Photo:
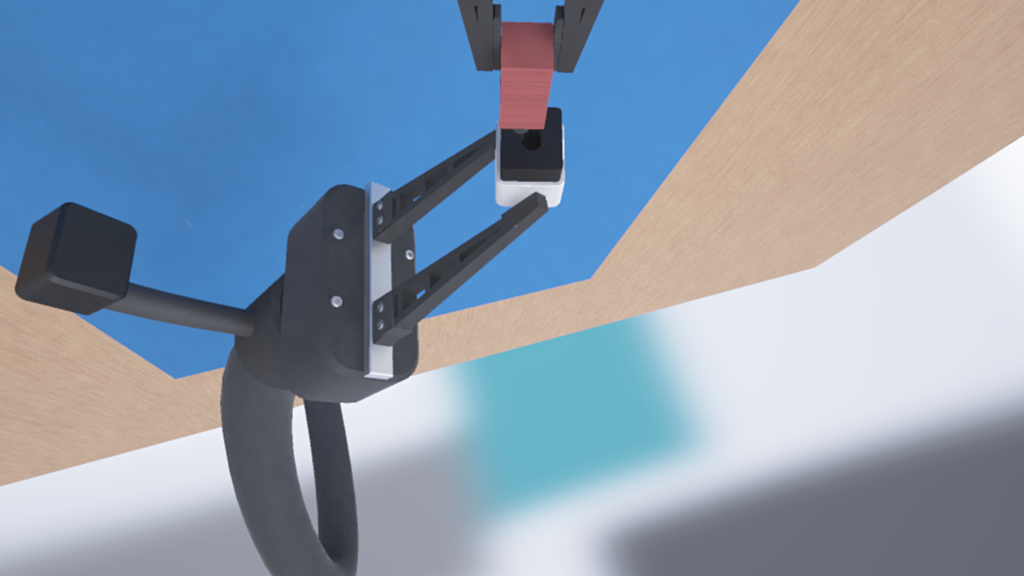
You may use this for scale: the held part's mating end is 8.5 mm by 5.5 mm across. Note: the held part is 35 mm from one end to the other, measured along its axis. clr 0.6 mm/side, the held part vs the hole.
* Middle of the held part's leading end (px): [520, 122]
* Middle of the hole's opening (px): [531, 137]
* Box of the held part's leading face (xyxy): [511, 110, 528, 133]
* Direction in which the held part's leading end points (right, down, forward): [-0.04, 0.27, 0.96]
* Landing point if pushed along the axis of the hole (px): [519, 139]
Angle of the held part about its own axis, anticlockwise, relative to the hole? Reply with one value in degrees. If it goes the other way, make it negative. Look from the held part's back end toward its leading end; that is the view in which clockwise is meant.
0.0
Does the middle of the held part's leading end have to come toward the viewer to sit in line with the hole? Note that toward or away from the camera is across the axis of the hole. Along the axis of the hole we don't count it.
No
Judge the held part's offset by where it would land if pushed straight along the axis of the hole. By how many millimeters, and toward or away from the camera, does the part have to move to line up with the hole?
1.1 mm away from the camera.
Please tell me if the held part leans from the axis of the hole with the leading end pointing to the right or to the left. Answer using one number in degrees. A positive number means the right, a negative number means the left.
-0.7
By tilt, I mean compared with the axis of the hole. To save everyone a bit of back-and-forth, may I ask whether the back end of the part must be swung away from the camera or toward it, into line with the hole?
Away
